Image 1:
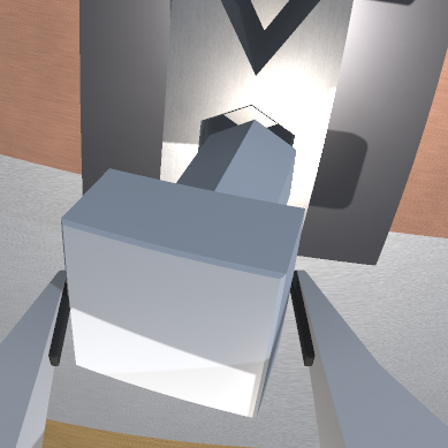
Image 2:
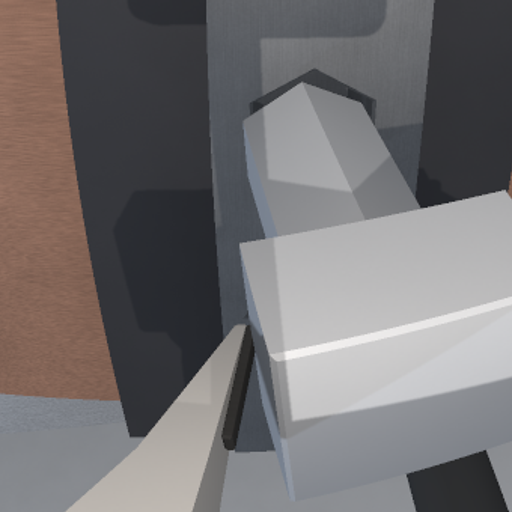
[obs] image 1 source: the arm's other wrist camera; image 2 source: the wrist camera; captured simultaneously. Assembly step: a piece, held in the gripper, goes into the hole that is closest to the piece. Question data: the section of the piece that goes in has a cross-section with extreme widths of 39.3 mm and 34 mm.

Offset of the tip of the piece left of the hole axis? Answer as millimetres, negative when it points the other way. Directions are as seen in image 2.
3.0
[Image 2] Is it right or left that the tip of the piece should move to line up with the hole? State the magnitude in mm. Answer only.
3.0 mm right
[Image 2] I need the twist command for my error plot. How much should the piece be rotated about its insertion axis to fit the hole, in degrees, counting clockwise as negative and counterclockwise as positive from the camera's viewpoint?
-4°
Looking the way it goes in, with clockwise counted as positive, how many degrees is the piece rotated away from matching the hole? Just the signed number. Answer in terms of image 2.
-4
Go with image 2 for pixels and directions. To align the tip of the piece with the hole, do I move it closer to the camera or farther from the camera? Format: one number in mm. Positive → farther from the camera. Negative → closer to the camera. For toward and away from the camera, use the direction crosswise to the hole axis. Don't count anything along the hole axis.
2.5
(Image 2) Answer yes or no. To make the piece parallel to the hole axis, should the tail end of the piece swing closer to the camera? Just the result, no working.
yes
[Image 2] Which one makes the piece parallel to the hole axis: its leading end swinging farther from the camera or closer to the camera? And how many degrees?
7 degrees farther
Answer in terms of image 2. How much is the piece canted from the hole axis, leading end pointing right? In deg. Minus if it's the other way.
-7
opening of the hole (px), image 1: [244, 150]
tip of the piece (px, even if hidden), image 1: [251, 163]
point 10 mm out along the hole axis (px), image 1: [241, 165]
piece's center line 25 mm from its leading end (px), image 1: [234, 196]
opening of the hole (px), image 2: [312, 134]
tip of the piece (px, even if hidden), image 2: [303, 137]
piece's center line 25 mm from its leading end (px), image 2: [325, 192]
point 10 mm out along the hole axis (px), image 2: [316, 151]
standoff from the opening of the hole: 5.4 mm
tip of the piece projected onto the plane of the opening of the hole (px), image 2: [301, 128]
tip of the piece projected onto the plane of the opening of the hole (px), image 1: [252, 155]
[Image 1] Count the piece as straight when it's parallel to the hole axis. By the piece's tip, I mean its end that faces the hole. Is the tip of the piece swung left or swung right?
It's swung right.
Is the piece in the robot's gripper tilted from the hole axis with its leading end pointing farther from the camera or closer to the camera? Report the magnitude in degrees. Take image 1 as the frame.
6 degrees farther
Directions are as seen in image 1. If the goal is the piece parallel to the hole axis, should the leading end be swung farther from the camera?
no
